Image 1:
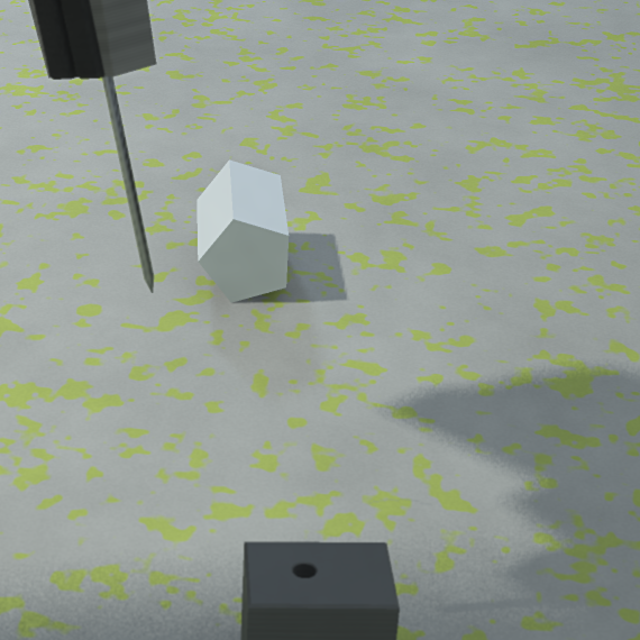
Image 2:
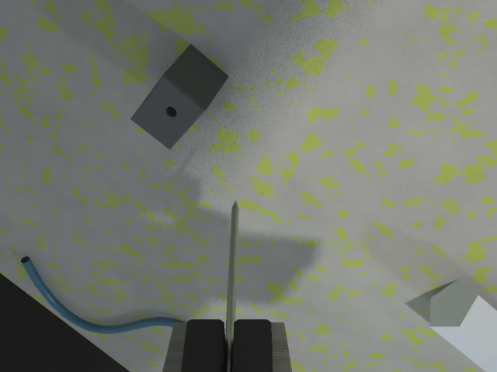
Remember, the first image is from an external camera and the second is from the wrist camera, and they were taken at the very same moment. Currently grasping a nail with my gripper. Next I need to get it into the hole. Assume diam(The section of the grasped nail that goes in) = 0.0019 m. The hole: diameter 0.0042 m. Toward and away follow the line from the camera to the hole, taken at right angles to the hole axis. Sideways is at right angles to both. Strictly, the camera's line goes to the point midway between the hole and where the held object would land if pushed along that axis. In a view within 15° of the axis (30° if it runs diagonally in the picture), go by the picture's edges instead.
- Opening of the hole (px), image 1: [304, 569]
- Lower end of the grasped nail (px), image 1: [152, 292]
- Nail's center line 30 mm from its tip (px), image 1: [118, 131]
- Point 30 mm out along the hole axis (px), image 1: [313, 431]
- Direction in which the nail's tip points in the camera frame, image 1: [0.20, 0.93, 0.30]
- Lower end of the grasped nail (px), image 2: [235, 201]
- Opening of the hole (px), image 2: [170, 112]
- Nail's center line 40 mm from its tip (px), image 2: [230, 334]
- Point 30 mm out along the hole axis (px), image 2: [130, 163]
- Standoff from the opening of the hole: 42.0 mm
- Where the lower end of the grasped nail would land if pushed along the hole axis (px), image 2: [276, 116]
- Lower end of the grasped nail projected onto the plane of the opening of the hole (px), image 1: [153, 481]
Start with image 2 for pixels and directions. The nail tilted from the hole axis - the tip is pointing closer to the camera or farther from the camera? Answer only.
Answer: Farther
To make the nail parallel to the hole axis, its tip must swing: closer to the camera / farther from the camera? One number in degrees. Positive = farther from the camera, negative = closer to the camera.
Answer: -9
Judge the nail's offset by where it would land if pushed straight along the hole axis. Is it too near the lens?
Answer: Yes
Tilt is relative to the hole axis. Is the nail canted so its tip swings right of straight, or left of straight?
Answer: Left
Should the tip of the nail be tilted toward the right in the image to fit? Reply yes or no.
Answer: yes
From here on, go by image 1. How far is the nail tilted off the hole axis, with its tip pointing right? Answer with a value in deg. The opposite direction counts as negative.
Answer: 12
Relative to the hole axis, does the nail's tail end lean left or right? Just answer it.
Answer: Left
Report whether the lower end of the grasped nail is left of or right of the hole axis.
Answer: Left
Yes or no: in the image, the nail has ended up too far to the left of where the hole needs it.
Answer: Yes
